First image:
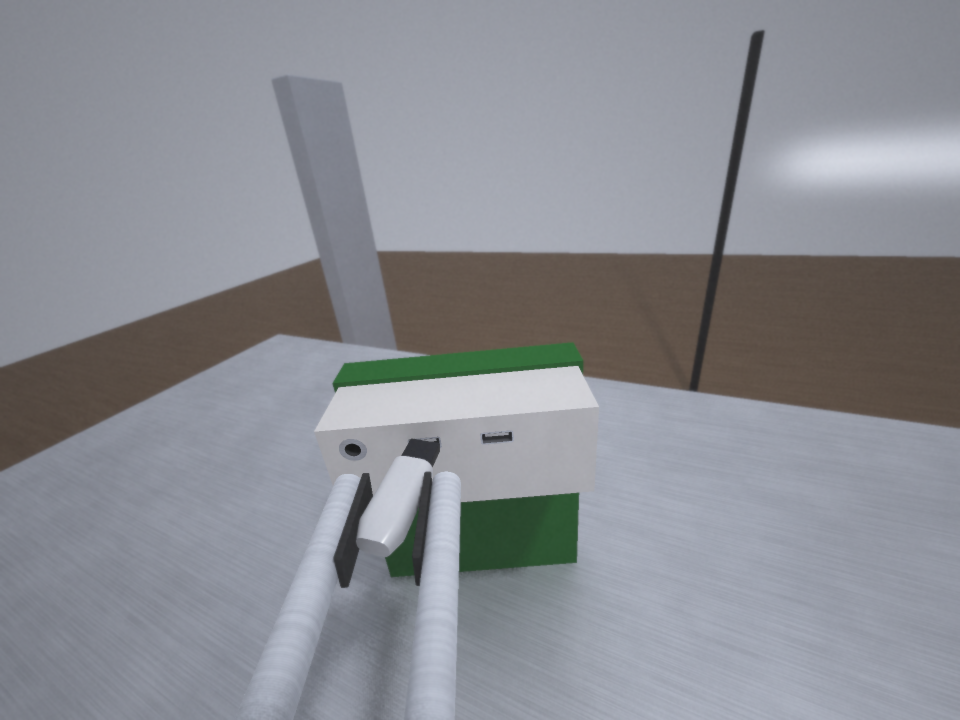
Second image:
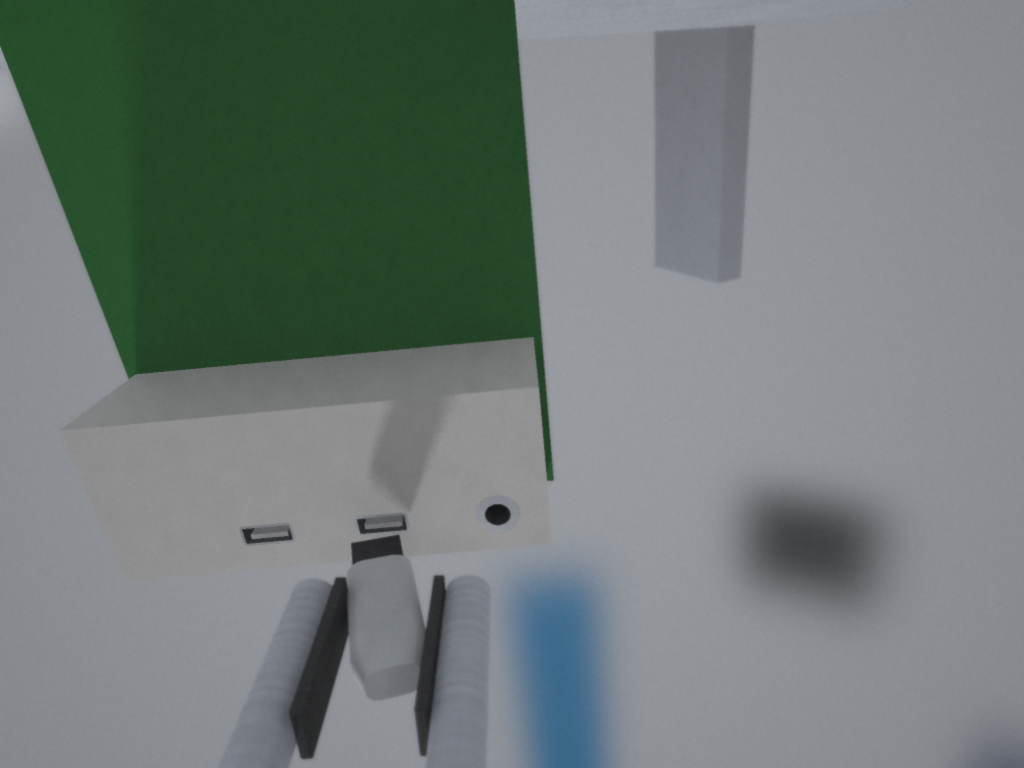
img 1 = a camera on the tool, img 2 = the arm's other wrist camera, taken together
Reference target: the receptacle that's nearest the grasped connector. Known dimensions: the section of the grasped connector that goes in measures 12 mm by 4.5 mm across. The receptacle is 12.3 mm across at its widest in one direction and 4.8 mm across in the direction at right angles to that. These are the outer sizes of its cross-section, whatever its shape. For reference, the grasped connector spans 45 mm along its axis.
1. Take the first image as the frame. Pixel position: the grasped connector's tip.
(425, 444)
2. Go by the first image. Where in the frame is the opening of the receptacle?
(424, 443)
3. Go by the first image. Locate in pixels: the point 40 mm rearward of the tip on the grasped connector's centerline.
(380, 532)
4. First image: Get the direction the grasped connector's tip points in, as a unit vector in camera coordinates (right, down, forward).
[0.24, -0.49, 0.84]
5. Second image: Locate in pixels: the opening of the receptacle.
(382, 524)
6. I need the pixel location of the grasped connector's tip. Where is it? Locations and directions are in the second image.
(376, 545)
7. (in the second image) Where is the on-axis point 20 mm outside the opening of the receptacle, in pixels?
(366, 578)
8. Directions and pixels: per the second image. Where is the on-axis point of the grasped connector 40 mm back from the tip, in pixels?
(391, 662)
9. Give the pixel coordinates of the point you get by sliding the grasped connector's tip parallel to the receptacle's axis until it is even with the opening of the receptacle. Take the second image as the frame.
(379, 534)
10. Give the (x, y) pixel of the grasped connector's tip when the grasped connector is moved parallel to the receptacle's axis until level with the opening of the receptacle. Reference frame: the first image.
(426, 437)
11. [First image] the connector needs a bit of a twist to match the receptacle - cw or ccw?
ccw
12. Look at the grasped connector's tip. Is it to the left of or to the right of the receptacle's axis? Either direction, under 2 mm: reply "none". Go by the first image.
none
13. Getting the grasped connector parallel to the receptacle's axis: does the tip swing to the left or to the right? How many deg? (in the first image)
Left, 14°
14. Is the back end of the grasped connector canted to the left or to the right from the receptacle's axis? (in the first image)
Left
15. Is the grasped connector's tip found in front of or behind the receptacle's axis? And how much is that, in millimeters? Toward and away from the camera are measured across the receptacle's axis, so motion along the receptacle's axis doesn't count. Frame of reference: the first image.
In front, 3.3 mm
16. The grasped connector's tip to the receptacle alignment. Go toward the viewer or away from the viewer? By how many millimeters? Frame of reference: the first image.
Away, 3.3 mm
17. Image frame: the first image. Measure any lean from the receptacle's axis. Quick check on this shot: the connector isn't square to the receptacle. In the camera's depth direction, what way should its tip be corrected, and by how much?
Away from the camera, 7°
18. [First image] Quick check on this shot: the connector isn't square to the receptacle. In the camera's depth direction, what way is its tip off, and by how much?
Toward the camera, 7°
